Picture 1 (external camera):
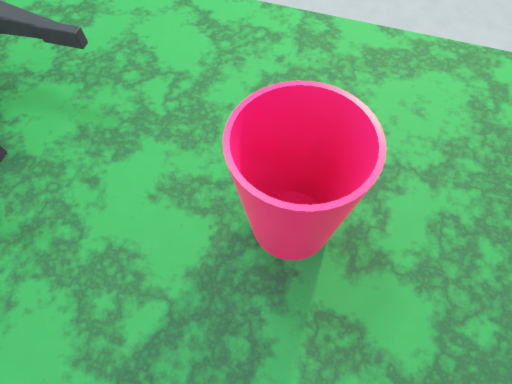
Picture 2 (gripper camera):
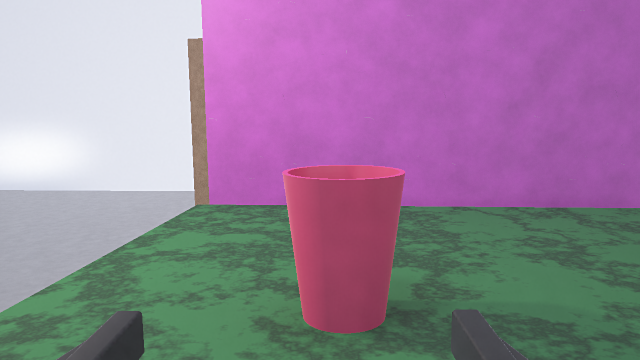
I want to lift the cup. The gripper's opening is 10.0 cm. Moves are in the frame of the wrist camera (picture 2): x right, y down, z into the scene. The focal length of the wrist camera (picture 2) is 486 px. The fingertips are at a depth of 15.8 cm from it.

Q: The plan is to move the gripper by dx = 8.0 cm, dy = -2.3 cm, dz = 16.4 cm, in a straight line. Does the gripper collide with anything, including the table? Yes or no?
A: Yes

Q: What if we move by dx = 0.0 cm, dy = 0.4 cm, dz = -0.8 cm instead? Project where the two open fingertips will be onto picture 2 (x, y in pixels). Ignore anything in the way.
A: [134, 353] and [458, 352]

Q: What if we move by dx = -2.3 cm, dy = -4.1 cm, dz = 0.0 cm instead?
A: [71, 207] and [378, 205]

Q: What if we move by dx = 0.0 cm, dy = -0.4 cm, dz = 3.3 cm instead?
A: [174, 296] and [428, 294]

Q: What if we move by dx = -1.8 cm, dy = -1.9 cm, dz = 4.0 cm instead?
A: [135, 255] and [380, 253]
